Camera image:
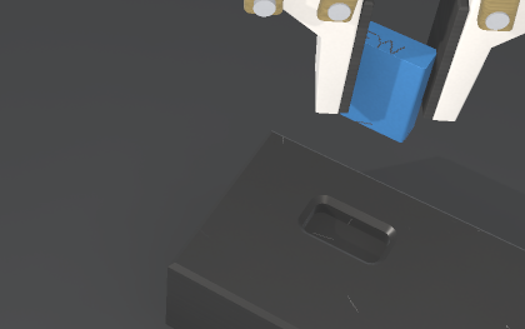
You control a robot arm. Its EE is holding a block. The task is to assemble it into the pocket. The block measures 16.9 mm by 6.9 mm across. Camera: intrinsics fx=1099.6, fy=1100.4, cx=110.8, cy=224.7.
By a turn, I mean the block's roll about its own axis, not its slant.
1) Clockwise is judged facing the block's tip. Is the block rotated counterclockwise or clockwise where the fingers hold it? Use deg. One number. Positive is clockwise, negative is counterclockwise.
-29

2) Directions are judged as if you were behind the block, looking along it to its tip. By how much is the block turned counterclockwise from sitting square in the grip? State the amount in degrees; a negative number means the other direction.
-29

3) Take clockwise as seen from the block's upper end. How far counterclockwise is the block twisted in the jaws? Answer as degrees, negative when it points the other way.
-29

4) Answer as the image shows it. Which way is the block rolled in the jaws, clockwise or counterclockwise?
Clockwise
